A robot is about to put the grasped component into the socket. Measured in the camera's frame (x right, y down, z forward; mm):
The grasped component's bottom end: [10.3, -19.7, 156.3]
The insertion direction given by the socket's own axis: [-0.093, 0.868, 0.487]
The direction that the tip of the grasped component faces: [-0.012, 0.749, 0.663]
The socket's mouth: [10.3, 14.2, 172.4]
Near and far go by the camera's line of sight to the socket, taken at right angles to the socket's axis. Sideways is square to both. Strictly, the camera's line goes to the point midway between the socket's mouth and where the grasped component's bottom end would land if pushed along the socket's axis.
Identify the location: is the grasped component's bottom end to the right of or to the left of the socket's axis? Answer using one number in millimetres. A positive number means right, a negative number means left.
-3.8
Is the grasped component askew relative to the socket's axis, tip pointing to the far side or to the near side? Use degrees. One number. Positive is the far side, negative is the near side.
13
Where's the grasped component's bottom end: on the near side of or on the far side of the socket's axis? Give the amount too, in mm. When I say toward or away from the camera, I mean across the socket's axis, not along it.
2.1 mm to the far side
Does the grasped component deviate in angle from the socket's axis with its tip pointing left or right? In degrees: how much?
3° right
